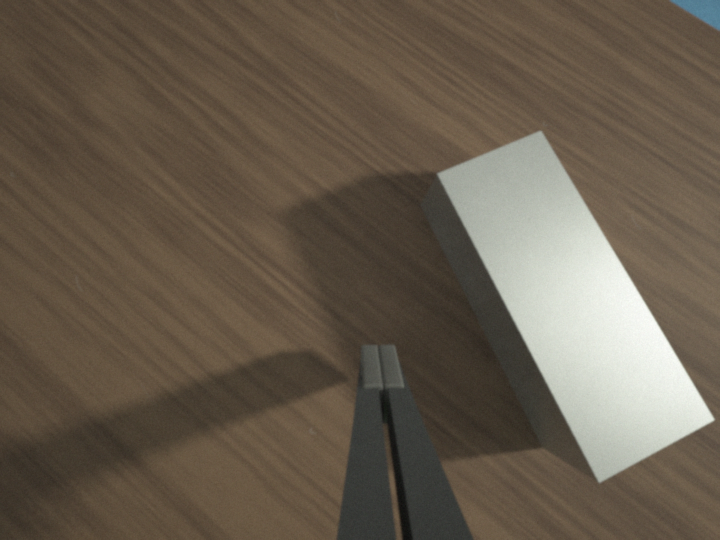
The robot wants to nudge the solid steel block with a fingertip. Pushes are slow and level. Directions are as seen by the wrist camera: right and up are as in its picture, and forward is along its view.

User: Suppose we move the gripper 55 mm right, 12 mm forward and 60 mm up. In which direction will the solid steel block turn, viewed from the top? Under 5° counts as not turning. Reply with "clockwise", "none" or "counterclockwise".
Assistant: clockwise

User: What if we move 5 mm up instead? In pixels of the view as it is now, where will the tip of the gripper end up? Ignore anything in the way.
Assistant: [377, 350]

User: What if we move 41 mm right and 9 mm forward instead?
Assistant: [470, 356]
